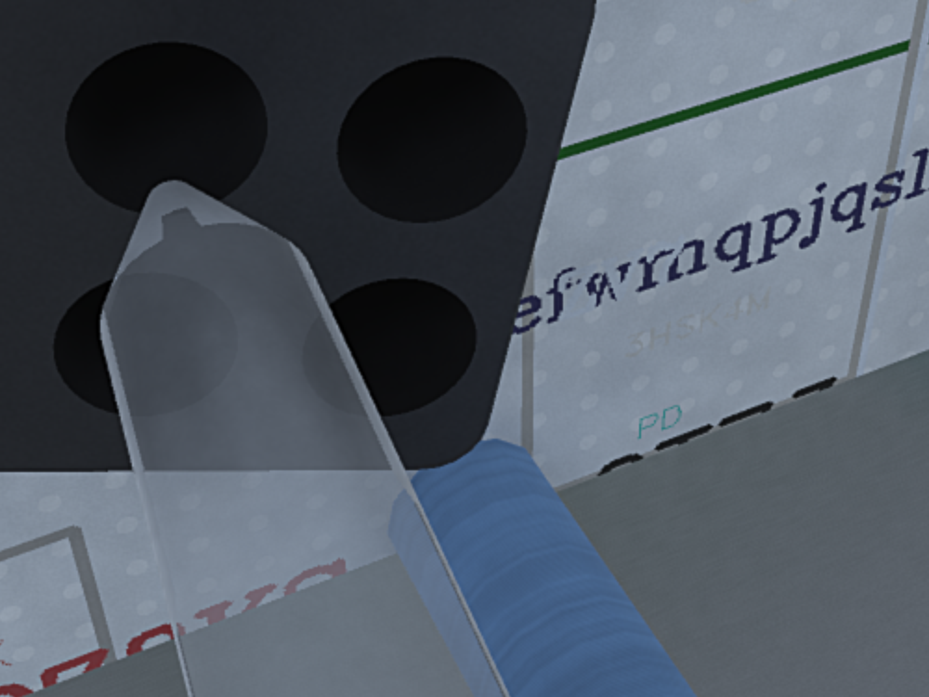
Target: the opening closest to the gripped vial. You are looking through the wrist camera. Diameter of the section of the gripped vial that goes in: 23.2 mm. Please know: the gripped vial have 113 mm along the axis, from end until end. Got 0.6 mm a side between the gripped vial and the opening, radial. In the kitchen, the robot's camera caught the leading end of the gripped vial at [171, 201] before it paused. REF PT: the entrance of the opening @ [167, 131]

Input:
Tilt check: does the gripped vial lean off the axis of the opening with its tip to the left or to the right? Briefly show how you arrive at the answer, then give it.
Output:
Tip at [171, 201]
50 mm back along its center line: [283, 521]
If it were straight, that would be at [203, 522]
The difference has a component of 80.3 px to the right
At about 11.49 px/mm, that's 80.3 / 11.49 = 7.0 mm
Its rear end leans asin(7.0 / 50) = 8° that way, so its tip points to the left
Final answer: Left
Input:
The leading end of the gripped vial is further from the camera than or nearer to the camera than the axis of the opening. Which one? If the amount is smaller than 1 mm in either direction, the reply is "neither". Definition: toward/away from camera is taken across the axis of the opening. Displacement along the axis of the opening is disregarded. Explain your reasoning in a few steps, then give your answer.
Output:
Tip at [171, 201], opening at [167, 131]
Gap along the axis ≈ 7.7 mm
Pushed straight in, it lands at [167, 166]
Its miss has a component of 34.5 px further from the camera
Scale that way ≈ 7.01 px/mm
Offset = 34.5 / 7.01 = 4.9 mm
Final answer: Further
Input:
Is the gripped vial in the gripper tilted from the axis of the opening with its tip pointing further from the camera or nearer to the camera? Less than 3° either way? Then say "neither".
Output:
neither
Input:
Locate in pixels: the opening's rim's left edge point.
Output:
[65, 142]
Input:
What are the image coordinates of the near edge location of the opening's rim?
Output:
[158, 42]
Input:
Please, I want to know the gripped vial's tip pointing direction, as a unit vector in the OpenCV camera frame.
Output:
[-0.28, -0.52, 0.81]
